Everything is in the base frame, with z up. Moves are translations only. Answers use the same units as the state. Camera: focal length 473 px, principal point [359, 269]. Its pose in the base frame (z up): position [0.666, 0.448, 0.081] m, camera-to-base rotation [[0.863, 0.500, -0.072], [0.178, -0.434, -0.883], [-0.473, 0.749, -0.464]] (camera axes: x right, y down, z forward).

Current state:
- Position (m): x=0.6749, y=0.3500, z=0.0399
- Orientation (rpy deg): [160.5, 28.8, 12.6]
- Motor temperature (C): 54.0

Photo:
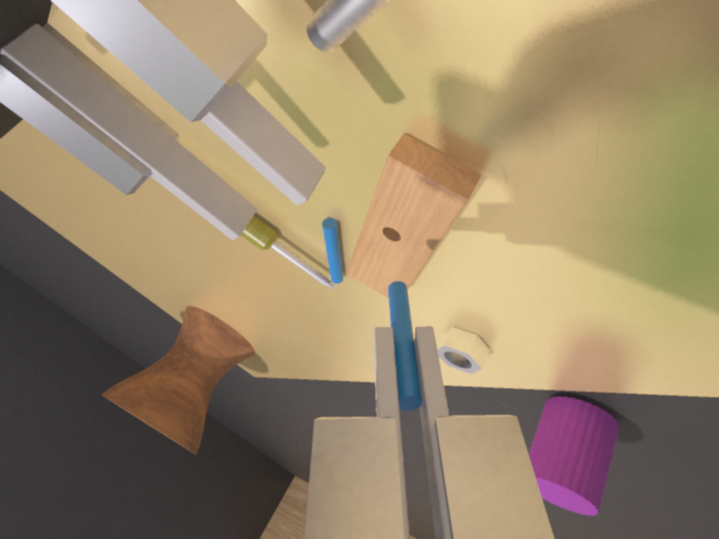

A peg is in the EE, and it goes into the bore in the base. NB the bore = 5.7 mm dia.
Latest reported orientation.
[160.5, 28.8, 12.6]
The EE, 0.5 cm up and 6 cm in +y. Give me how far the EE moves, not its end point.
x=0.0000, y=0.0600, z=0.0050
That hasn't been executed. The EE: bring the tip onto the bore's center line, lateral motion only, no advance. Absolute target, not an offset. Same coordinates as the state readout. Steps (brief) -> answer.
Now at x=0.6749, y=0.3500, z=0.0399
Move by x=-0.0087, y=-0.0046, z=0.0000
x: 0.6749 - 0.0087 = 0.6662
y: 0.3500 - 0.0046 = 0.3454
z: 0.0399 + 0.0000 = 0.0399
Answer: x=0.6662, y=0.3454, z=0.0399
